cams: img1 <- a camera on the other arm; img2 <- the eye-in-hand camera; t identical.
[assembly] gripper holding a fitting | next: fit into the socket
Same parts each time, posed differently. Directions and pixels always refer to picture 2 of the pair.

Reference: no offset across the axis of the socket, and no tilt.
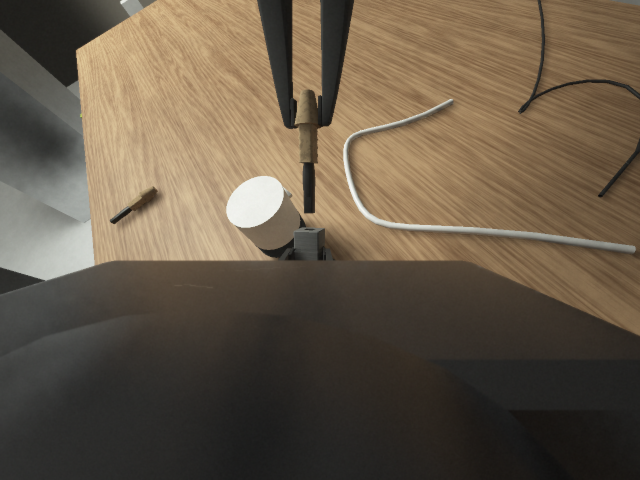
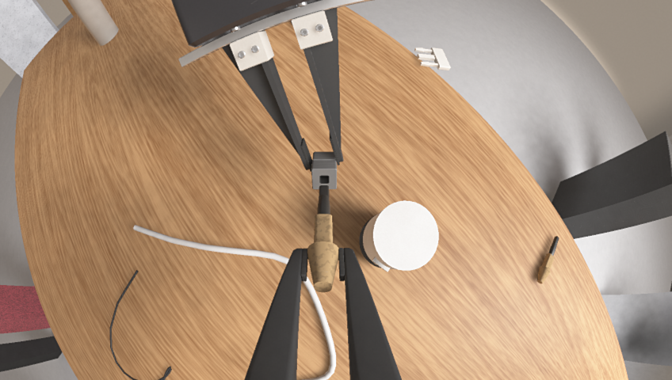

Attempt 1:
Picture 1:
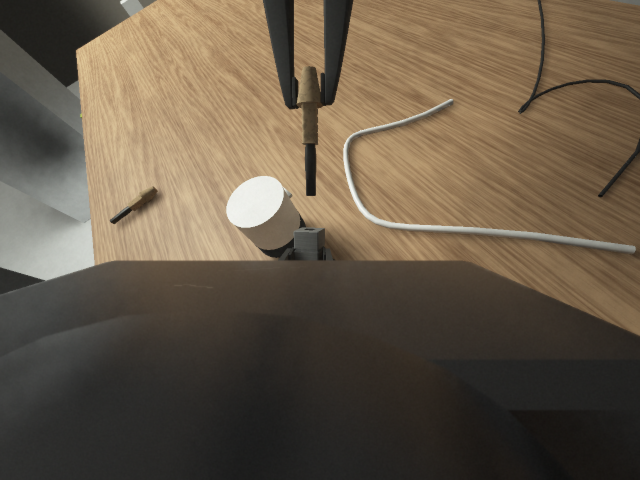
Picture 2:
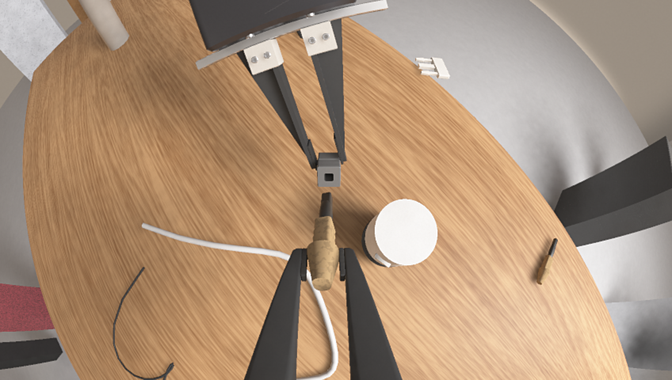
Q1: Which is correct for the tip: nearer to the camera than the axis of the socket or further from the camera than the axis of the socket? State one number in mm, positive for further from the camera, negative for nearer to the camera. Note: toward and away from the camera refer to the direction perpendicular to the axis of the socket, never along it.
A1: 1.1
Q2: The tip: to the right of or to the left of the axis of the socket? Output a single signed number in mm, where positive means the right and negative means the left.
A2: -0.8
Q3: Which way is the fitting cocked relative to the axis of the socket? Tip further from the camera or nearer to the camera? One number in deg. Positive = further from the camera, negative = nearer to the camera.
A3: 3
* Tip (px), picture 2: (327, 196)
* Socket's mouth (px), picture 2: (328, 177)
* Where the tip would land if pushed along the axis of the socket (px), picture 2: (327, 178)

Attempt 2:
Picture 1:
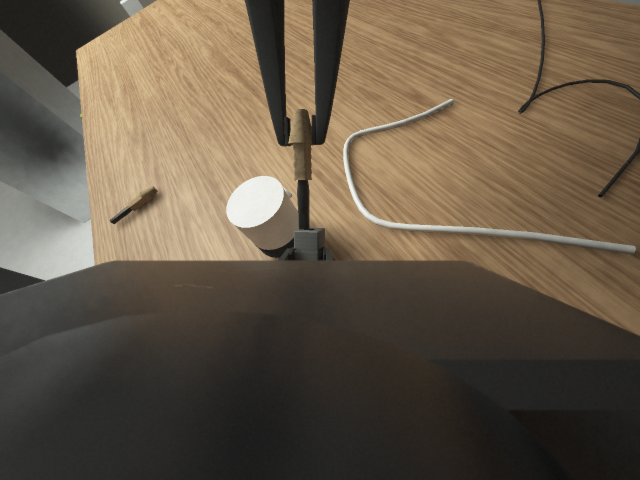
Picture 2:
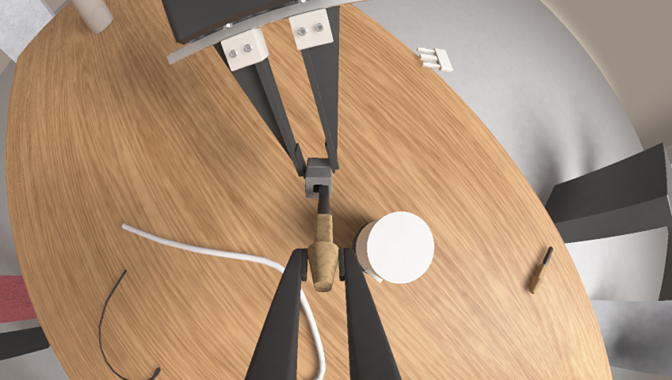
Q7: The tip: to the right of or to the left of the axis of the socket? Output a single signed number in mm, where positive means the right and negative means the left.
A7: 3.5
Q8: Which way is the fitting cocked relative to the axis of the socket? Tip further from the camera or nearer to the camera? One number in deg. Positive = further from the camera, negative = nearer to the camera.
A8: 2
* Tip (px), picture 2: (324, 189)
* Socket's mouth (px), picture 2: (318, 188)
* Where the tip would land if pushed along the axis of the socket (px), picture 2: (324, 188)

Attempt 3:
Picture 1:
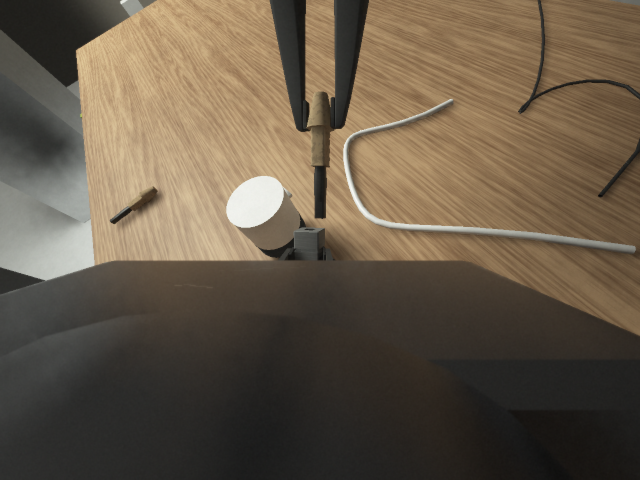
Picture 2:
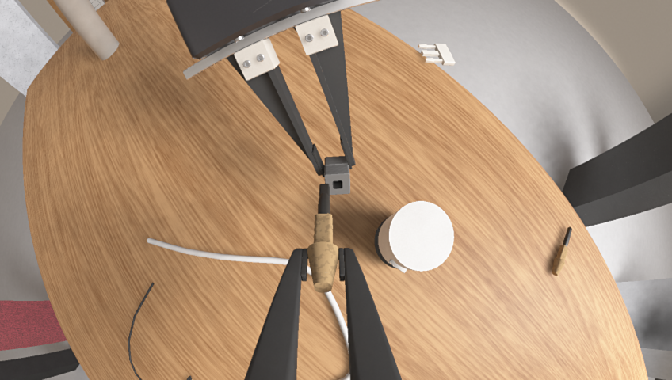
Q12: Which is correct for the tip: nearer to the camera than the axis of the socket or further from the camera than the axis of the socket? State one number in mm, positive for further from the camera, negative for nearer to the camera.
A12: -3.7
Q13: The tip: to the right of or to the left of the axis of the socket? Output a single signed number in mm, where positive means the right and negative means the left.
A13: -7.9
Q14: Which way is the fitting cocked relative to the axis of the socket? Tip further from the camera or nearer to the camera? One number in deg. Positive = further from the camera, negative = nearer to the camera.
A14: -2
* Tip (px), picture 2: (324, 187)
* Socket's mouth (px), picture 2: (337, 184)
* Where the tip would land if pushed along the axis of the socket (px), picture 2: (324, 180)

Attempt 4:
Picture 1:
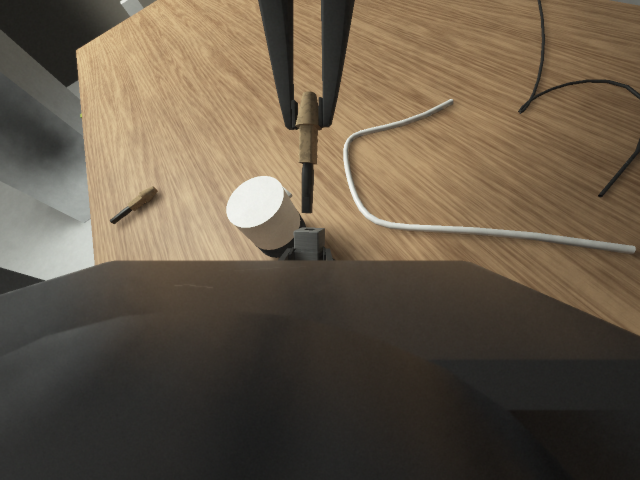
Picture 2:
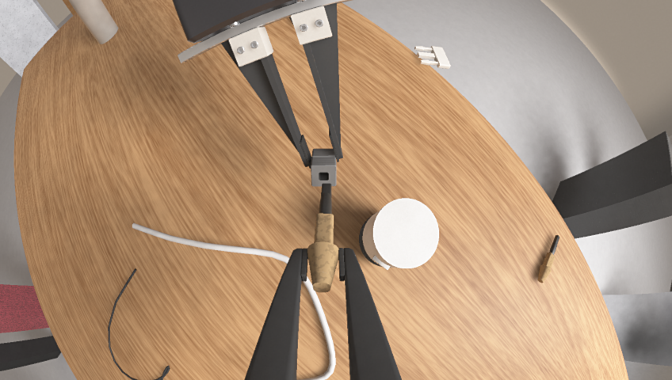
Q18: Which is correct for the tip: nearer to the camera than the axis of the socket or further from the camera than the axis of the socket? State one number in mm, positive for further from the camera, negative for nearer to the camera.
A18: 0.8
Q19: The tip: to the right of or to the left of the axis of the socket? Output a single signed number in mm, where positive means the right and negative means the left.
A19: 1.9
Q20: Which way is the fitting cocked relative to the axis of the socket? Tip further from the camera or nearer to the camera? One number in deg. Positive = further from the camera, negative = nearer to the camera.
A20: -2
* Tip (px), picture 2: (326, 186)
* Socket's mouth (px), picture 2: (323, 176)
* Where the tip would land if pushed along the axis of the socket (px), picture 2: (326, 177)

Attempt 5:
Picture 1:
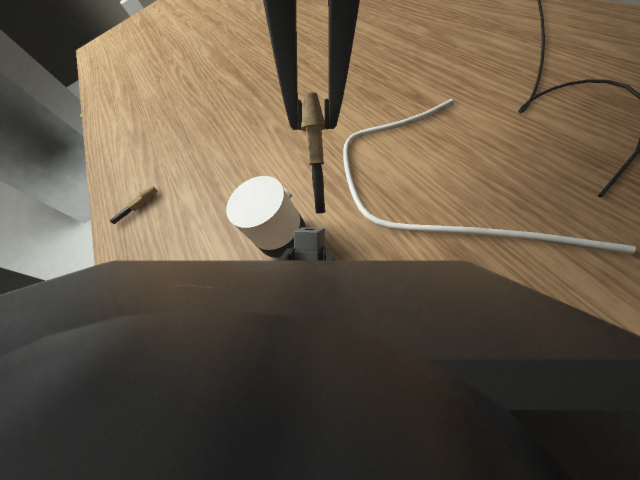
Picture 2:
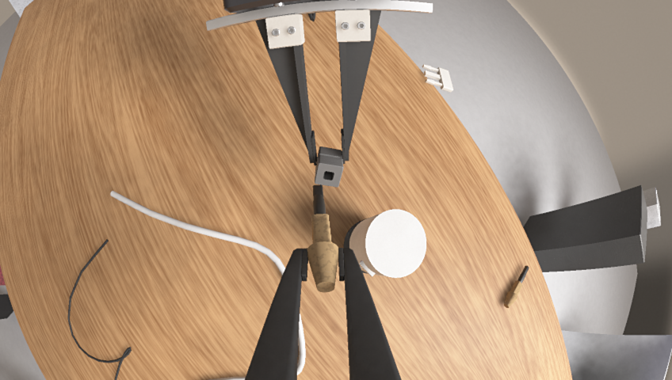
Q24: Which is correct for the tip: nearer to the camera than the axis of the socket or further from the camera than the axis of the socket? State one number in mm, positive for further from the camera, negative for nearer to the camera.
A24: 2.8
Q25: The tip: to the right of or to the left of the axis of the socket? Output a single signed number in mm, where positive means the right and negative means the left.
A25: -6.3
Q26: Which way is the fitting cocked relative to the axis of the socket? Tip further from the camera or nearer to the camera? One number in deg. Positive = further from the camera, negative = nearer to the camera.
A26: 0
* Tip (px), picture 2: (317, 188)
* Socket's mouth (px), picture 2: (328, 175)
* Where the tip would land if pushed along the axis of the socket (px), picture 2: (318, 179)
